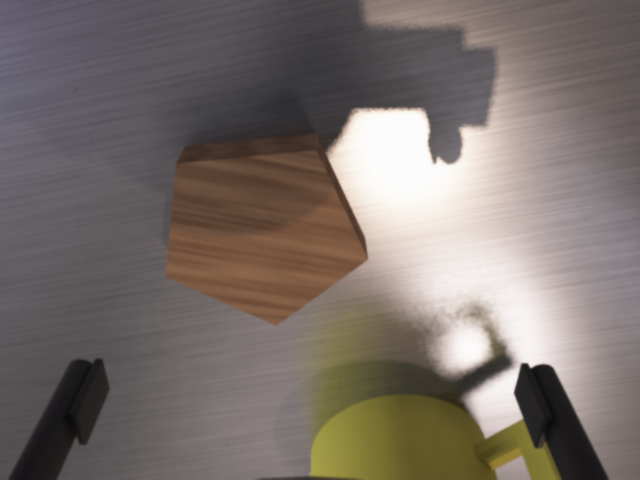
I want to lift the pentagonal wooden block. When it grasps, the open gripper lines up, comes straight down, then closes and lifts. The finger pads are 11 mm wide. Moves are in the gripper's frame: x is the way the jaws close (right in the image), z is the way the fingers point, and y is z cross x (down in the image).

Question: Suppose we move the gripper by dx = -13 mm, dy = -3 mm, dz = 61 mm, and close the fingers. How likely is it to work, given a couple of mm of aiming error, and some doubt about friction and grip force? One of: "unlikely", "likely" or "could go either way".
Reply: could go either way
